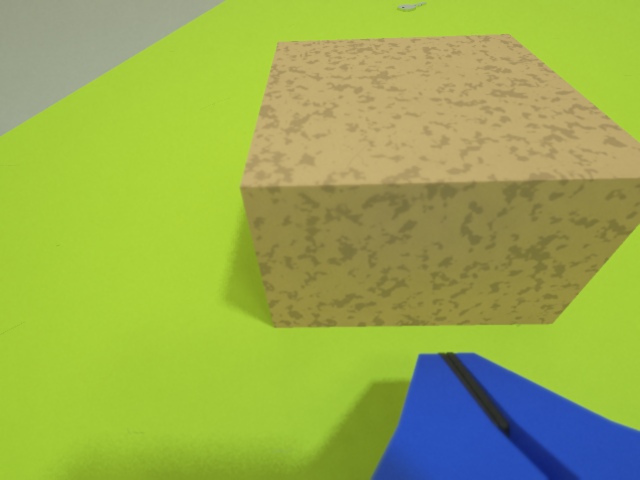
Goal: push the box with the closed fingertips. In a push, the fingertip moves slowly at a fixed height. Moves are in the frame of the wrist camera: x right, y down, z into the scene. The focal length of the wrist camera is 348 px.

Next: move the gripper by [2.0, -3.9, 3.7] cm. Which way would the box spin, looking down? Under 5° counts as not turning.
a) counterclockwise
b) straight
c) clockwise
a

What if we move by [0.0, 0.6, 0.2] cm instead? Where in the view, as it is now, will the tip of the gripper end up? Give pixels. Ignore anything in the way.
[442, 380]

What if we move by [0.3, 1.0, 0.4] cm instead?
[451, 393]

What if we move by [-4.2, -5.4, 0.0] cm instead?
[287, 157]

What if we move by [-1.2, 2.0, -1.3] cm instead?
[411, 468]

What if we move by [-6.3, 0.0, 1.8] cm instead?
[228, 340]

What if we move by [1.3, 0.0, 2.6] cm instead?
[454, 334]
